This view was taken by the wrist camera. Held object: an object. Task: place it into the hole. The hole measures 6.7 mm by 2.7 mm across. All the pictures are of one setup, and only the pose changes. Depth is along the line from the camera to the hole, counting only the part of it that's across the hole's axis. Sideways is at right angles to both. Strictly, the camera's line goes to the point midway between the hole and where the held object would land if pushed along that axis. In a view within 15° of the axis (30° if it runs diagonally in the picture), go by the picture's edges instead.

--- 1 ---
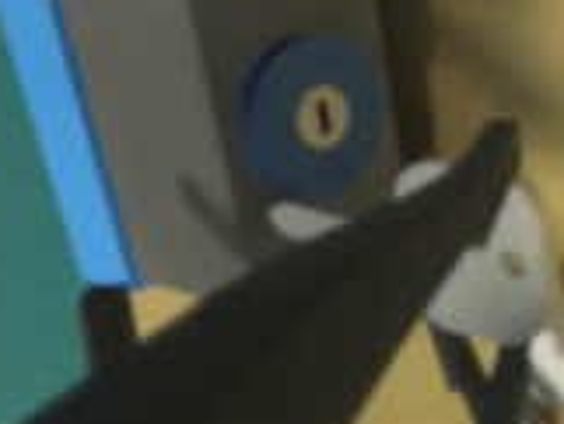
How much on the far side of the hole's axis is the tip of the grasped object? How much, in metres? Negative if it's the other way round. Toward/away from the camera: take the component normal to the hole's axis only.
-0.0153
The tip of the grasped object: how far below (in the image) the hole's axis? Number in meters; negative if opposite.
0.0188
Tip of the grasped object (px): [276, 214]
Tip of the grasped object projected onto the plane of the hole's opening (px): [238, 206]

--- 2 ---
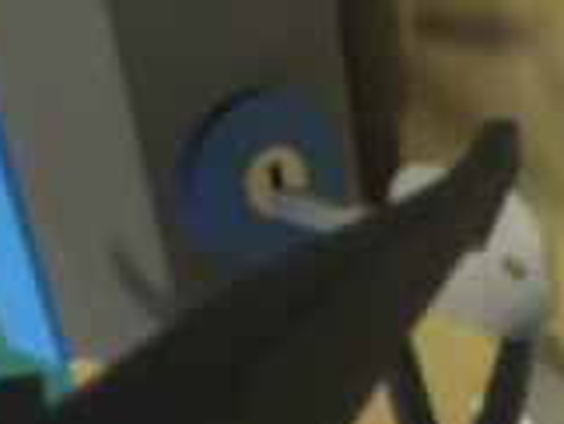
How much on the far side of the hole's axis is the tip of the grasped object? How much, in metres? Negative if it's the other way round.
-0.0028
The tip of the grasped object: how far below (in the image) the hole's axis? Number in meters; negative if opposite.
0.0030
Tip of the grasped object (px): [273, 198]
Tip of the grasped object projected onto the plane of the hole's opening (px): [259, 195]

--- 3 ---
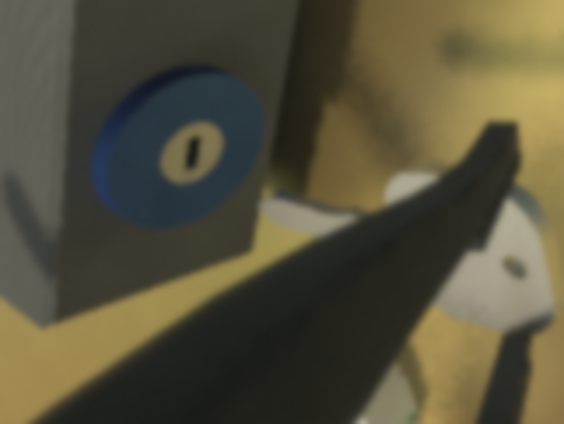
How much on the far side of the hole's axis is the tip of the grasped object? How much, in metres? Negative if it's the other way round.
-0.0045
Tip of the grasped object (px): [265, 204]
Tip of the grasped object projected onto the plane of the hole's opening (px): [174, 146]

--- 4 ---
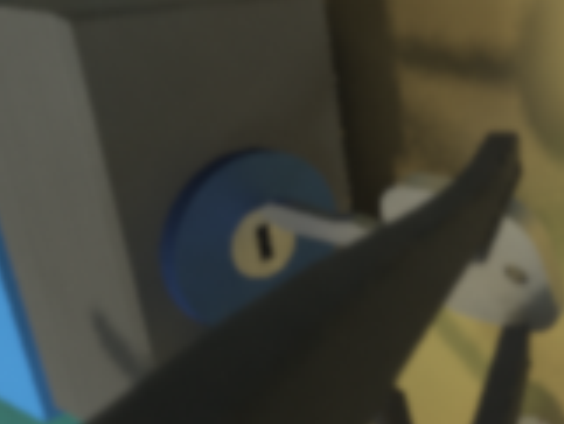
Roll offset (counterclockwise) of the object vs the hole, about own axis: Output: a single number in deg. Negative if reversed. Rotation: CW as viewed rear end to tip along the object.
21.6
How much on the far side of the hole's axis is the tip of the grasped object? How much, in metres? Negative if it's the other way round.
-0.0021
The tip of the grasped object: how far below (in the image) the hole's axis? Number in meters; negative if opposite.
-0.0054
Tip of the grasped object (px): [266, 209]
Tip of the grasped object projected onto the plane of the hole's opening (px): [265, 209]

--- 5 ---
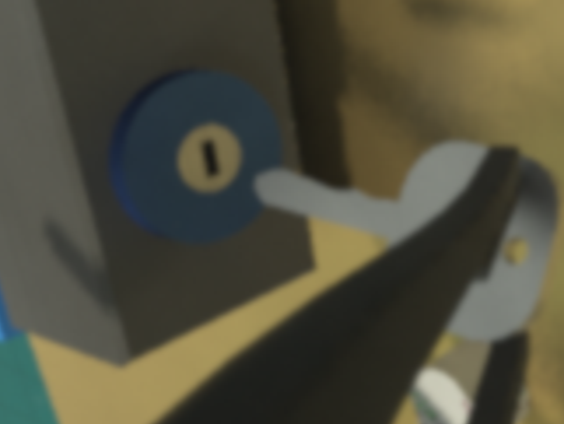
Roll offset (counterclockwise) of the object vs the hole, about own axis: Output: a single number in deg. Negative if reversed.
-29.0
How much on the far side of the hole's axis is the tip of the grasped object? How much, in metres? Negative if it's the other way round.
-0.0042
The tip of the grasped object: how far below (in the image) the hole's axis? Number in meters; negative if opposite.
0.0024
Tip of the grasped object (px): [260, 182]
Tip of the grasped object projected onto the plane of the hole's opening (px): [186, 167]

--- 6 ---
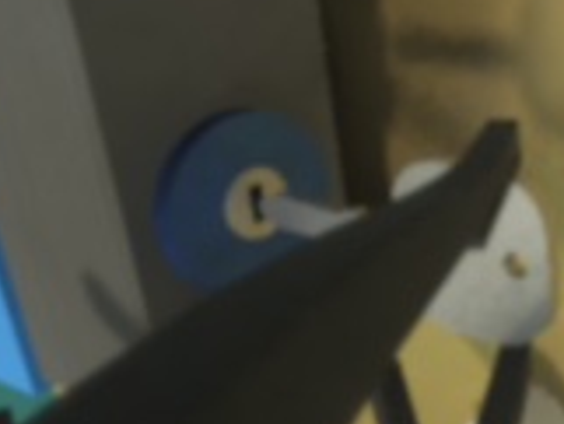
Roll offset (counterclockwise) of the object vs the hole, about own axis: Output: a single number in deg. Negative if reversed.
0.0
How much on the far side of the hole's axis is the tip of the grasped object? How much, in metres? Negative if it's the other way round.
0.0000
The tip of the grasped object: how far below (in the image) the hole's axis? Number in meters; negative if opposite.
0.0000
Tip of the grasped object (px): [265, 205]
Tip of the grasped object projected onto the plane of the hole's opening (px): [257, 203]

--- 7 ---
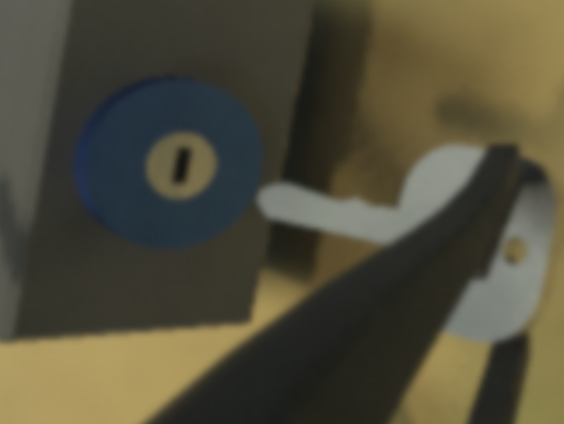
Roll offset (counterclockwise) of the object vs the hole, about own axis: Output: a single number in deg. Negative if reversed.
-6.4
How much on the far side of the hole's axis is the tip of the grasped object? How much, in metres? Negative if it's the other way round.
0.0013
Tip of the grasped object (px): [263, 196]
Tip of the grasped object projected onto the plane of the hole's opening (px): [188, 167]

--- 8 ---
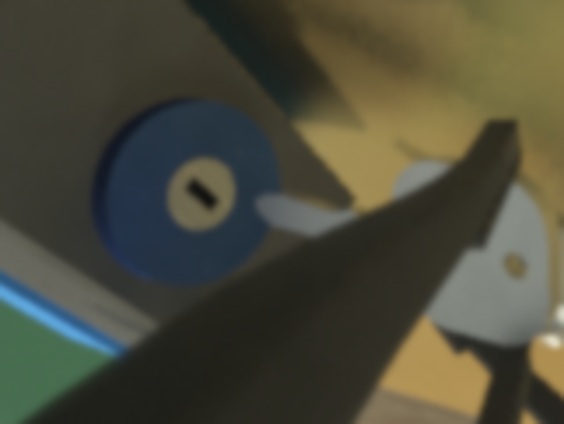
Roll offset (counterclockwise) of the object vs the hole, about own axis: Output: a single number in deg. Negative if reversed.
-34.4
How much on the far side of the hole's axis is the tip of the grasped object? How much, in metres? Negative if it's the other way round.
0.0036
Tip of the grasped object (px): [261, 203]
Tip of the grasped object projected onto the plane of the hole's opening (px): [221, 194]
